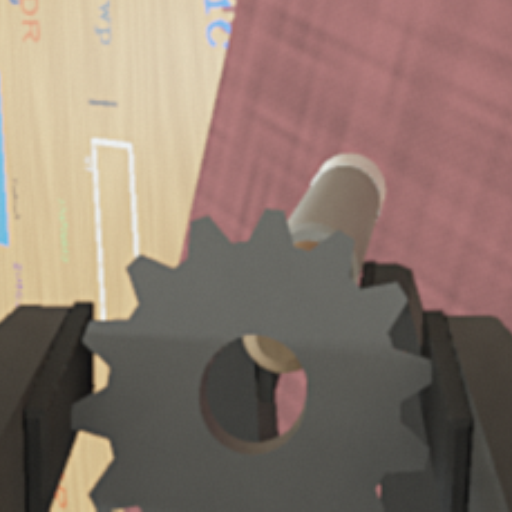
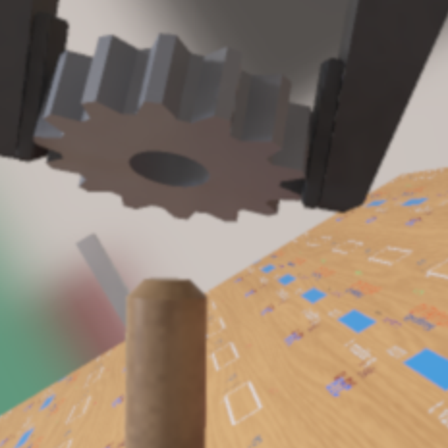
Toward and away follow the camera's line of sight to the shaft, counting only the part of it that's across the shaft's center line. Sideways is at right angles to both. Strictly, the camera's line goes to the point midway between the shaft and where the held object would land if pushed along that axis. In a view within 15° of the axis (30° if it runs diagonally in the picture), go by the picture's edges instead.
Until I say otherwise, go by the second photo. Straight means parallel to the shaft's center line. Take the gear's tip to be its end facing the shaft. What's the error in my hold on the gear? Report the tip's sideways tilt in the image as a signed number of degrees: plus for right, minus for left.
-10°

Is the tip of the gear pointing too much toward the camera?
Yes

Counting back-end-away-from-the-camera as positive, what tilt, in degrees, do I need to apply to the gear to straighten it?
-19 degrees
